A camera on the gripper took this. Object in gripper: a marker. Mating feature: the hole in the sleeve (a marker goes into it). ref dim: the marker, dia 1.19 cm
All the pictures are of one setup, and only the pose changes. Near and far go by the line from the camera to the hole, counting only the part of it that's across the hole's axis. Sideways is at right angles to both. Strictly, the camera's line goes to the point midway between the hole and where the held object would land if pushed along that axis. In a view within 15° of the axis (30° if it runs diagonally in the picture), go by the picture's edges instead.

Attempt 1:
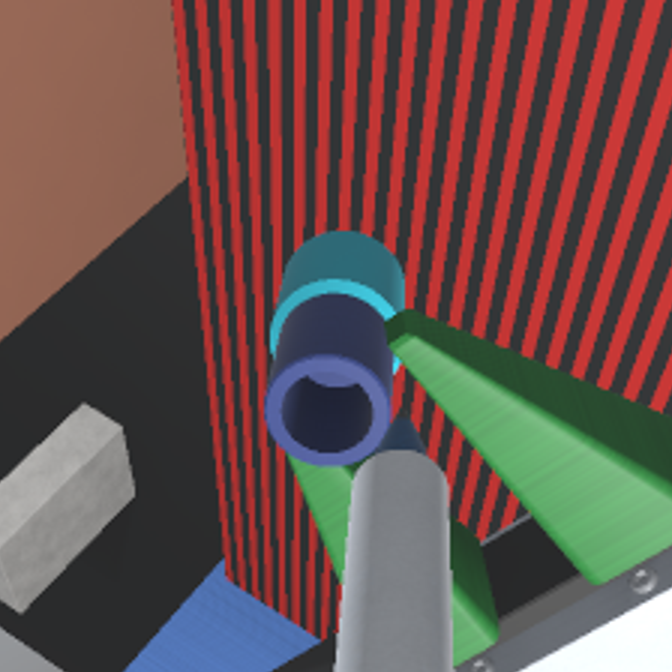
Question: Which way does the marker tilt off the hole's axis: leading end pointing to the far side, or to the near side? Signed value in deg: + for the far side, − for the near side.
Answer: 0.0
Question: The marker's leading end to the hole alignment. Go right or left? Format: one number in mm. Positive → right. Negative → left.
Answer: -10.5
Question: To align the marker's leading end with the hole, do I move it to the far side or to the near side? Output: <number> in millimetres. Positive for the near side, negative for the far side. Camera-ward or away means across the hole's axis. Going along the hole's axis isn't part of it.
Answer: -4.2
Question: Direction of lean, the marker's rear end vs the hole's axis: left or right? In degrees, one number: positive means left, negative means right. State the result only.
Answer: 0.1
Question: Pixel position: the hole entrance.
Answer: (327, 413)

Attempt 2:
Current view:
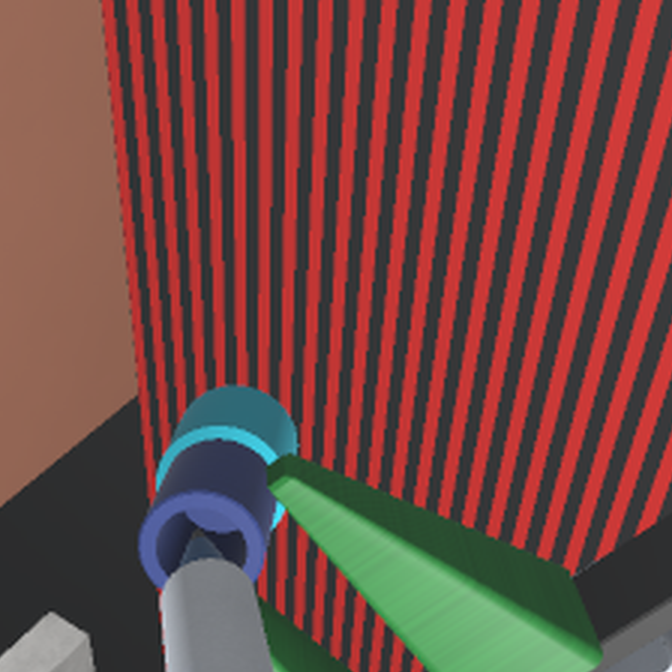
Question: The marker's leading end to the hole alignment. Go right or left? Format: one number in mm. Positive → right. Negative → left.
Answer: 1.3
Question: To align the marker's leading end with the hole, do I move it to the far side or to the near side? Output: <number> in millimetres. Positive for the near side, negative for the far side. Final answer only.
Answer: -2.9
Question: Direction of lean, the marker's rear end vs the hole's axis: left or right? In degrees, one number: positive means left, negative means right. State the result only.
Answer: -11.4
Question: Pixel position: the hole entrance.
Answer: (201, 550)

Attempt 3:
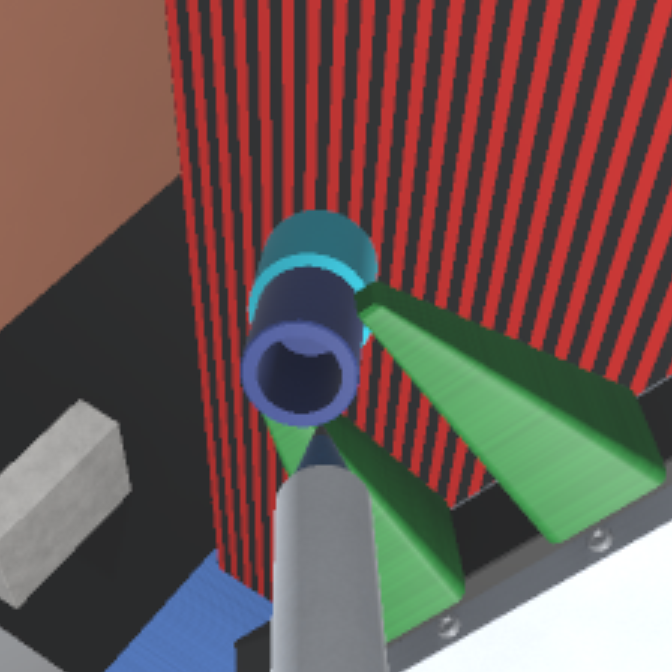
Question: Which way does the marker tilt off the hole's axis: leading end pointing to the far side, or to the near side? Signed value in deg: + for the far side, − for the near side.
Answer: 2.2
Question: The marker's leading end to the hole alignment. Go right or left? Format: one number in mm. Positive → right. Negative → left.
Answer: -4.3
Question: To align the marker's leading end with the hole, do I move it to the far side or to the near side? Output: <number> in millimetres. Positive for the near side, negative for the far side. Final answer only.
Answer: -3.3
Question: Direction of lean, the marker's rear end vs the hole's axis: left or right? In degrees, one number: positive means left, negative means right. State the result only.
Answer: -4.6
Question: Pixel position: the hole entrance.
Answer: (299, 376)

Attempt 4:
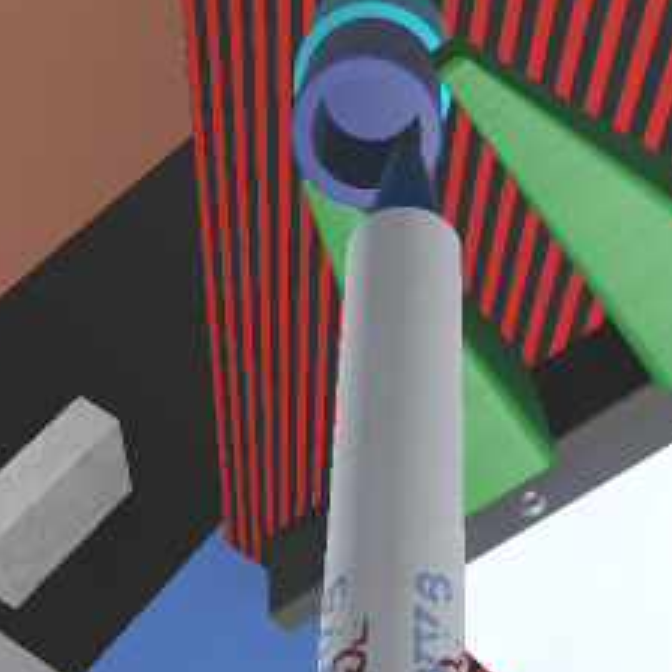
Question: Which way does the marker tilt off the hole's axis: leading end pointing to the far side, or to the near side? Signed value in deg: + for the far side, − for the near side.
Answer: -20.7
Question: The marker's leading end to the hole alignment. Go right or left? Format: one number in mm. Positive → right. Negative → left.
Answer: -4.8
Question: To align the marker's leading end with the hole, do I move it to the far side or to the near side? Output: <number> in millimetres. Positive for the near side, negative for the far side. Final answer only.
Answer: -2.0
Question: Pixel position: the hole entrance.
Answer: (366, 134)

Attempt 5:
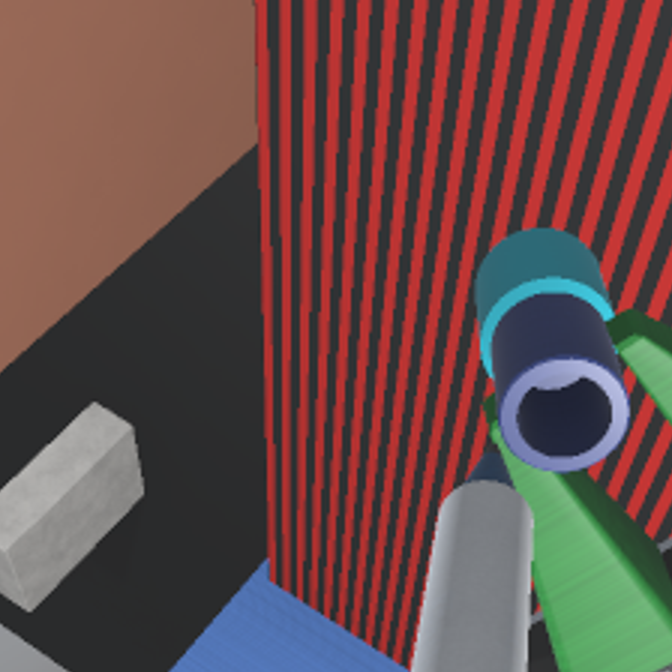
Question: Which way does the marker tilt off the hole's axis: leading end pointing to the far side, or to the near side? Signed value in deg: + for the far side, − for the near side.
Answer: 3.5
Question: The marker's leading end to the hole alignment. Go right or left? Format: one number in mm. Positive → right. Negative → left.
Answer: 10.2
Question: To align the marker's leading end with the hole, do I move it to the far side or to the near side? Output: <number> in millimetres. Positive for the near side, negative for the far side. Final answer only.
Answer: 2.8
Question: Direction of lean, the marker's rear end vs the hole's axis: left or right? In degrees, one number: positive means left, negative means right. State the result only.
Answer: 5.2
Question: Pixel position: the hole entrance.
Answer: (564, 416)

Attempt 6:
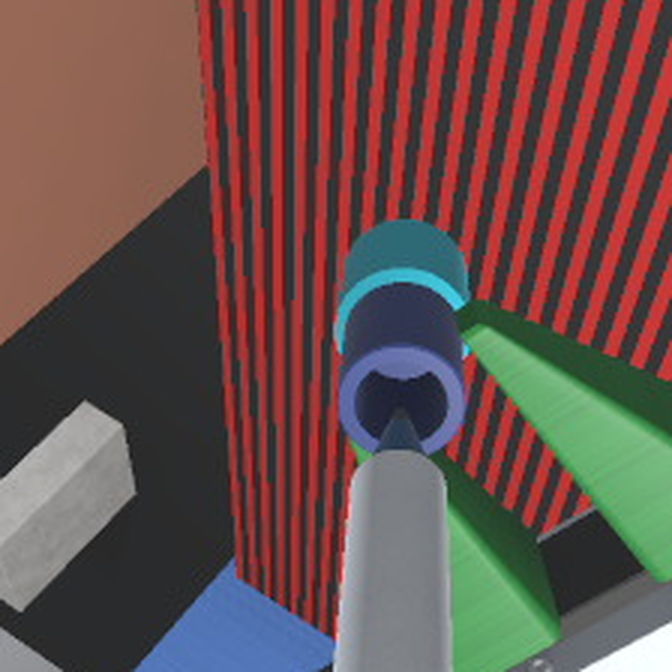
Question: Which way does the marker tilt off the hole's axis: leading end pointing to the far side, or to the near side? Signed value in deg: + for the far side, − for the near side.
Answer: 0.0
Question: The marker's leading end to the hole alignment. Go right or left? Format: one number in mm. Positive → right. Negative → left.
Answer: 0.0
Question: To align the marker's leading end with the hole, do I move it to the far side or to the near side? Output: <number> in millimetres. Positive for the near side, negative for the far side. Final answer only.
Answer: 0.0
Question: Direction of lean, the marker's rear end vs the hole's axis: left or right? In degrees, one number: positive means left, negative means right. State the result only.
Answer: 0.0
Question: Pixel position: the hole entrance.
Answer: (401, 404)

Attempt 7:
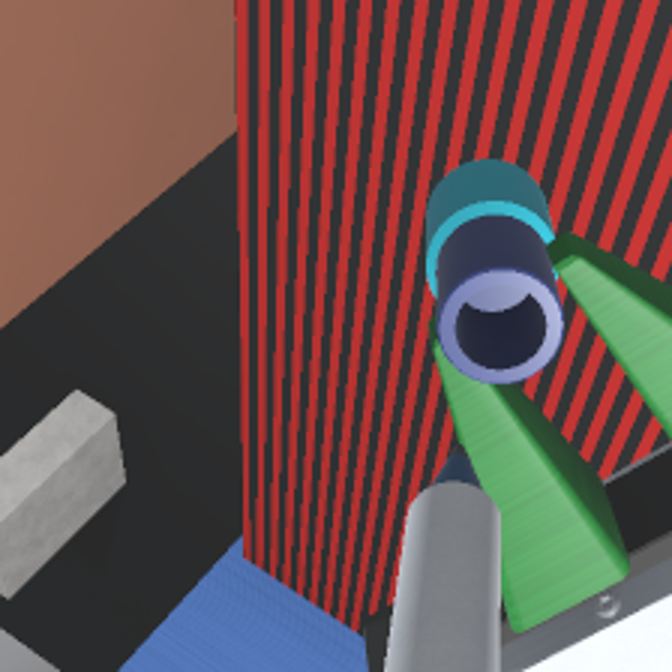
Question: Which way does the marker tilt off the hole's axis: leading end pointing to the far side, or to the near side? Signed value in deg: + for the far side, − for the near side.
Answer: 3.1
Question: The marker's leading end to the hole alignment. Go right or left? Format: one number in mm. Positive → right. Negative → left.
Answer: 7.2
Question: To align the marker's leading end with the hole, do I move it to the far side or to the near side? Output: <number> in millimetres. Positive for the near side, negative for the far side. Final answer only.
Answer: 11.7
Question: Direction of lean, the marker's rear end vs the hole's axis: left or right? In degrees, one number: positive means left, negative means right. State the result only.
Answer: 3.4
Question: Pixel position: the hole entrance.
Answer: (500, 328)
